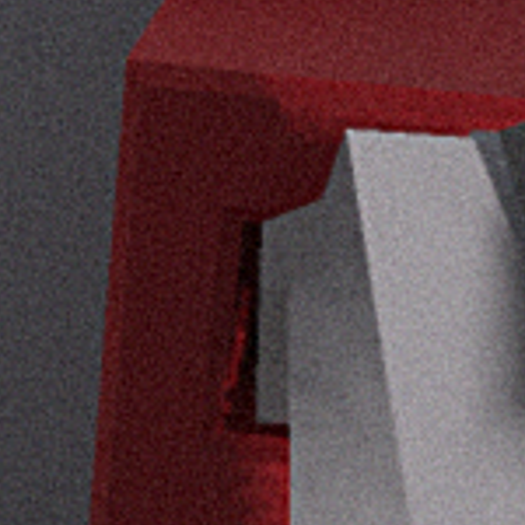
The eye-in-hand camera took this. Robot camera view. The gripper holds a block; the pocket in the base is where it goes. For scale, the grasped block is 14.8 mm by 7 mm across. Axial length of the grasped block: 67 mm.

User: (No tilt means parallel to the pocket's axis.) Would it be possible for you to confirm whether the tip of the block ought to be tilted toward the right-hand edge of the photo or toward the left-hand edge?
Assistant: It ought to be tilted toward the right-hand edge.
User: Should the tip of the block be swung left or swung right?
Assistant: It should be swung right.
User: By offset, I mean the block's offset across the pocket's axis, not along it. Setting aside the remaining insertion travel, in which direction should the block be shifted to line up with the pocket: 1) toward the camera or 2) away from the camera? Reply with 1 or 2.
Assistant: 2
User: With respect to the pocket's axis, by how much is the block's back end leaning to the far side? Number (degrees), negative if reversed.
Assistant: -26
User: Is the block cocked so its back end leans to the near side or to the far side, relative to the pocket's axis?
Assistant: near side
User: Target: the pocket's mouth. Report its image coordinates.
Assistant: (293, 340)
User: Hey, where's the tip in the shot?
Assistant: (302, 325)
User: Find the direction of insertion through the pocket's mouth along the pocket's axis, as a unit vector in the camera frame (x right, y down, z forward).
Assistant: [0.29, -0.24, 0.92]
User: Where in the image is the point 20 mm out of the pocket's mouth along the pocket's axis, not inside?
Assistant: (272, 428)
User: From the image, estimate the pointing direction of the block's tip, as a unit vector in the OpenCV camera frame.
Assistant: [-0.05, 0.13, 0.99]
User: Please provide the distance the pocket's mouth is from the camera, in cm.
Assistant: 20.6 cm
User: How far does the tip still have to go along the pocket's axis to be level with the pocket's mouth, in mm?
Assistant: 5.0 mm
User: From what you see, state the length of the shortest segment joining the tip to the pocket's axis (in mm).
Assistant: 3.0
